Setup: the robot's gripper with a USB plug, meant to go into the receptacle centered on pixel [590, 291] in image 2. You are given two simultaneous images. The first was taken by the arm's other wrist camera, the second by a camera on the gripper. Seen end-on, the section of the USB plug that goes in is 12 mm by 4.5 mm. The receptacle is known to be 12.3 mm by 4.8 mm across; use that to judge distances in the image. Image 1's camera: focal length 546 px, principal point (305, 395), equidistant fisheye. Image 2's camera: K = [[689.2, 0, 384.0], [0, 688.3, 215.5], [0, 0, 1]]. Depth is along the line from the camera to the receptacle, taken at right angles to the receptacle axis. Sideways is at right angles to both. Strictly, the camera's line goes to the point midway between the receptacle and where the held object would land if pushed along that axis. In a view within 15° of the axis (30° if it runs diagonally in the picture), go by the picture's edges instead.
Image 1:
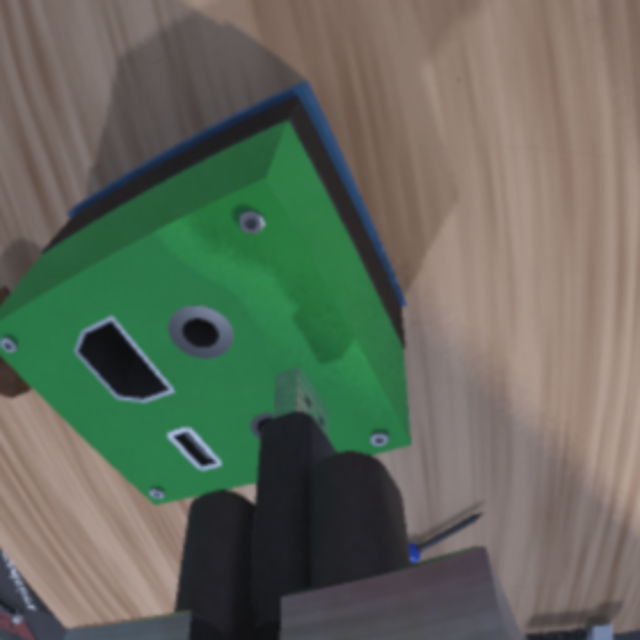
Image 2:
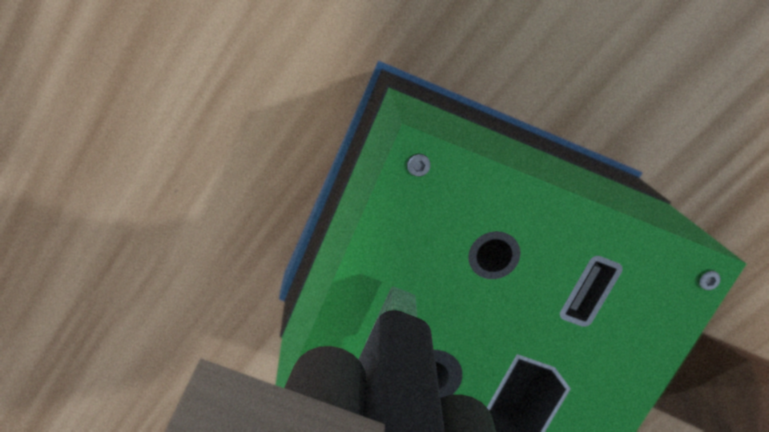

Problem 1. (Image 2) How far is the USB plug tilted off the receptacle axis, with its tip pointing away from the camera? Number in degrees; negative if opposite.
+4
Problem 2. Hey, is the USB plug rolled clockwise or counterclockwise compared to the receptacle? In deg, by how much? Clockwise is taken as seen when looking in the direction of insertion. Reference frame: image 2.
0 degrees
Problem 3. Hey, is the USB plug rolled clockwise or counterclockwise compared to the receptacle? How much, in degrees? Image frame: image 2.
0 degrees
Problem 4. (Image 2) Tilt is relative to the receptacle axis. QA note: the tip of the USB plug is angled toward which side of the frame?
Right
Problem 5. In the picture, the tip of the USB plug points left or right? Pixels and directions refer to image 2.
right
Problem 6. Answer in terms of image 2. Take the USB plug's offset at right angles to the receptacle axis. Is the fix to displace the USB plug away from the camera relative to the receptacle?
Yes
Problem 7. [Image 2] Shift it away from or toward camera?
Away
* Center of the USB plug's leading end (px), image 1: (302, 392)
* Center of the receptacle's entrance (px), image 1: (194, 449)
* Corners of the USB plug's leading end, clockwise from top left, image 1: (275, 373), (298, 364), (328, 410), (306, 417)
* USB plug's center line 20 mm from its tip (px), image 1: (302, 483)
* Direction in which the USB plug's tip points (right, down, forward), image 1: [0.00, -0.69, 0.72]
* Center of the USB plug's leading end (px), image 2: (390, 318)
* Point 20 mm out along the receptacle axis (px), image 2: (632, 348)
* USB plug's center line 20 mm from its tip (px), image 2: (391, 382)
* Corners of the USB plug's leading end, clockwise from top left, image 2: (391, 285), (416, 294), (388, 351), (365, 342)
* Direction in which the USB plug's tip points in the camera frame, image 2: [0.00, -0.32, 0.95]
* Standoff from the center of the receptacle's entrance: 9 mm
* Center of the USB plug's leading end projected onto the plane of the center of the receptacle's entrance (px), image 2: (386, 294)
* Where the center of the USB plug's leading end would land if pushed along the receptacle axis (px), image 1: (306, 359)
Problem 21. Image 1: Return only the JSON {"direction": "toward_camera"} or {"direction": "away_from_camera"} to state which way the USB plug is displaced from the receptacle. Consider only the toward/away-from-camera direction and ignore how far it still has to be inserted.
{"direction": "toward_camera"}
